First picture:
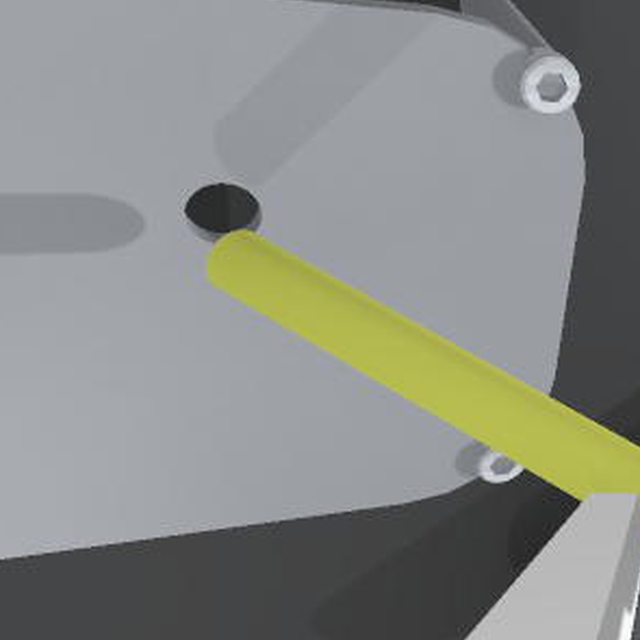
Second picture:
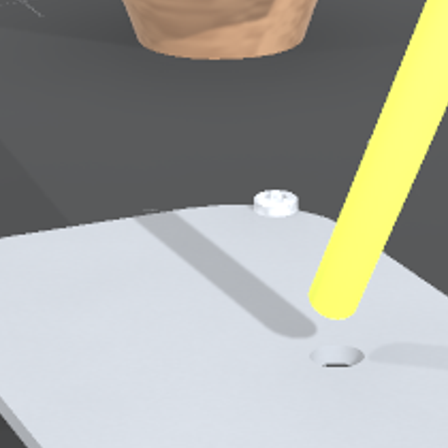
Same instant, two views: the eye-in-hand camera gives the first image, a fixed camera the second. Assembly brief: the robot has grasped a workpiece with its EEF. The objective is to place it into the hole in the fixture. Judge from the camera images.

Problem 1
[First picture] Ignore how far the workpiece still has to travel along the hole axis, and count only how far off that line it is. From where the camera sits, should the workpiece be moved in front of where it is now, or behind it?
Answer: in front
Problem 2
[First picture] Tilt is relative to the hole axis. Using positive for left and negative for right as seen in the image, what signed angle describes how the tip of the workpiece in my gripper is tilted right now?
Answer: 32°
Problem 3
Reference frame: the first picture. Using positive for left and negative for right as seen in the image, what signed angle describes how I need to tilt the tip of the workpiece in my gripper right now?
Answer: -32°
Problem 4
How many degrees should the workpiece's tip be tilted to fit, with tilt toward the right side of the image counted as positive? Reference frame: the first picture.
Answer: 32°
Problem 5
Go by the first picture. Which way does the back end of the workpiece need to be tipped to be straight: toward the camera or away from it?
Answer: The back end needs to be tipped toward the camera.
